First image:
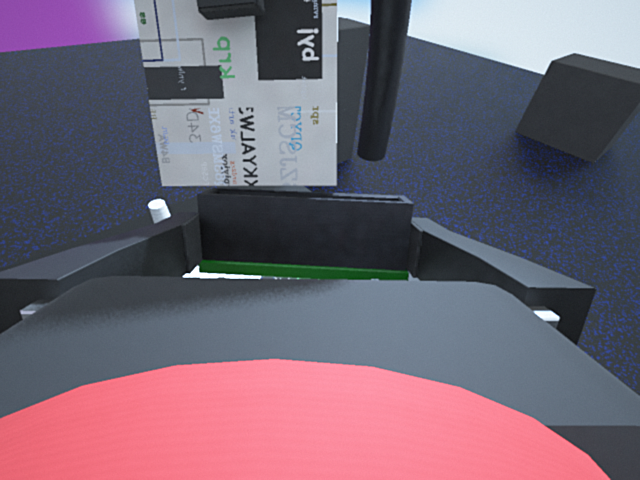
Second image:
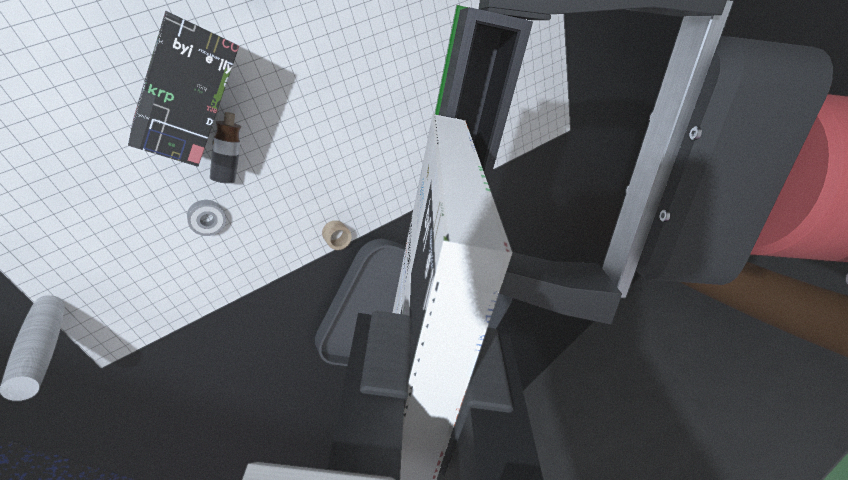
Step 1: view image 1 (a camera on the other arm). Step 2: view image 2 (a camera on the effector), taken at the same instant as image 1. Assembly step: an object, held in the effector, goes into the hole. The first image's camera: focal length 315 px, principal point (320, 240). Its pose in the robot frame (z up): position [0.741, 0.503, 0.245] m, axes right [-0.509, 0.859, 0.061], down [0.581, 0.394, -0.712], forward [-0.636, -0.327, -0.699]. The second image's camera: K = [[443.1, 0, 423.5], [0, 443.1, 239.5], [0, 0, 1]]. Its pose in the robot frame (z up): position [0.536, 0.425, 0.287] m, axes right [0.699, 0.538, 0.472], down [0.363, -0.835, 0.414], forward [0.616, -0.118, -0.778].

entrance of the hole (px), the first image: (305, 194)
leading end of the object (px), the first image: (250, 184)
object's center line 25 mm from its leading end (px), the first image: (247, 132)
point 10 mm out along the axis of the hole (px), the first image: (306, 173)
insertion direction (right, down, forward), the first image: [-0.03, 0.96, 0.29]
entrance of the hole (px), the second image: (466, 159)
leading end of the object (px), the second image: (424, 228)
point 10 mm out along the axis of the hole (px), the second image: (469, 166)
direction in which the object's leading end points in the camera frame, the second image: [0.00, -0.48, 0.88]
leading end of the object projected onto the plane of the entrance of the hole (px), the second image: (424, 225)
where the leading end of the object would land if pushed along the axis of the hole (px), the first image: (251, 189)

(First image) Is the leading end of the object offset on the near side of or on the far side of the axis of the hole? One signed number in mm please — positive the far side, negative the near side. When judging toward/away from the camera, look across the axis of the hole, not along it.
15.3

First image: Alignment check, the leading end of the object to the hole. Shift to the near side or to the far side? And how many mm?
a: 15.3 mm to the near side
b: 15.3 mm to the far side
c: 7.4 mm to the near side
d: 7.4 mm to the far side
a

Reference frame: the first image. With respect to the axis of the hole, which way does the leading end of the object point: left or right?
right

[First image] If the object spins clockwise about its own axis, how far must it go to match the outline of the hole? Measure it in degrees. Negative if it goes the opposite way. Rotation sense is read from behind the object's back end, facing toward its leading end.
0

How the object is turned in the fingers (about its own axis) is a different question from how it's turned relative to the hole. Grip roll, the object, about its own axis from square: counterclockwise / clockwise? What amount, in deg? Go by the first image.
0°

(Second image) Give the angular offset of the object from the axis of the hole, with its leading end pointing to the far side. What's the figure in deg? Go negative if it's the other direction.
-2

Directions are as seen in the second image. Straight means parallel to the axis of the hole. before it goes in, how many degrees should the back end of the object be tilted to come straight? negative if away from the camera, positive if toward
+2°
